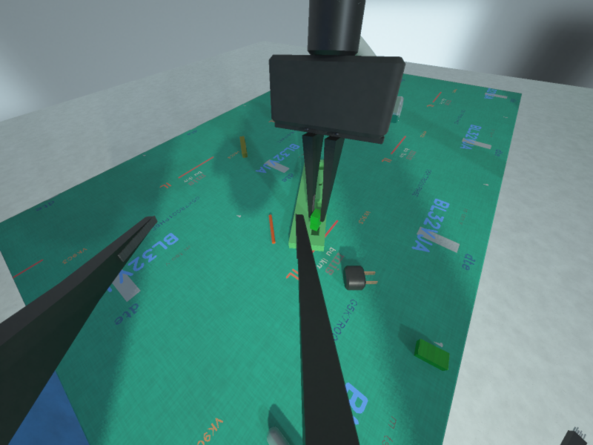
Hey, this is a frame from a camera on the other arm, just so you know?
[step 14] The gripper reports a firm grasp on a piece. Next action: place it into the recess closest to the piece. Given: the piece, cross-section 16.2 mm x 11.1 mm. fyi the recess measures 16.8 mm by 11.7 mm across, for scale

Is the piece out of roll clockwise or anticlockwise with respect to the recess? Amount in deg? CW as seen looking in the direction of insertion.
Can't tell exactly from this view: somewhere between 28° clockwise and 0°. A closer look or another angle would help.

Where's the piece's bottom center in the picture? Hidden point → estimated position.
[315, 226]

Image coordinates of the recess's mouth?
[315, 230]

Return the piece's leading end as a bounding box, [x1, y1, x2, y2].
[309, 220, 321, 231]

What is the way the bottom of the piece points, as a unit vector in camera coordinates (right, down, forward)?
[0.01, 0.64, 0.77]

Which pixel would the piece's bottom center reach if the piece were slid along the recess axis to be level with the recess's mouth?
[315, 230]
